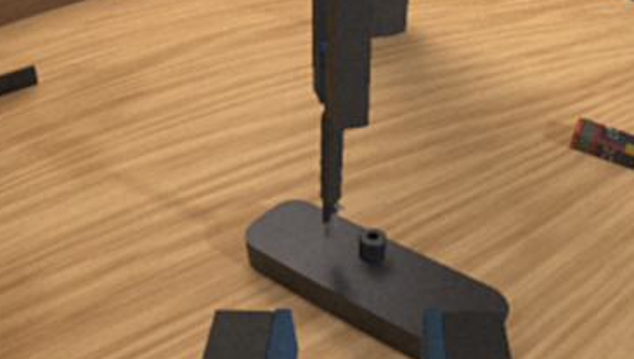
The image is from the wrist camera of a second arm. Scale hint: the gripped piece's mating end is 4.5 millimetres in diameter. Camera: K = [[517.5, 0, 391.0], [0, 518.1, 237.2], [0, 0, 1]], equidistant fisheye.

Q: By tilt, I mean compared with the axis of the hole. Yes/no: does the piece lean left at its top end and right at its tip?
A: no
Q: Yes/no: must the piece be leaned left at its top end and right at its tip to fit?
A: yes
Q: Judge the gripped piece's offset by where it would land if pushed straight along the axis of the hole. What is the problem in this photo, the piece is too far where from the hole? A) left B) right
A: A
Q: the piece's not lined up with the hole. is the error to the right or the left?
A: to the left
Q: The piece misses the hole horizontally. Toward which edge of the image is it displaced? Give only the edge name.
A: left
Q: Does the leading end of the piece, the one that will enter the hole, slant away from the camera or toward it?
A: away
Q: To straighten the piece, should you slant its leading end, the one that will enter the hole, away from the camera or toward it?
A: toward
